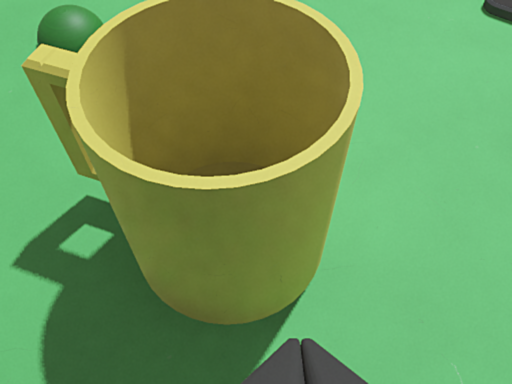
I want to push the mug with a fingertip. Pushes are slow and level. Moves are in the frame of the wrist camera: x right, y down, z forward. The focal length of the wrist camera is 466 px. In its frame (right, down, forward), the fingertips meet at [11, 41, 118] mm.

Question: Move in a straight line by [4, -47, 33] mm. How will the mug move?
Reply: It slides, and turns counterclockwise by about 15° (seen from above).
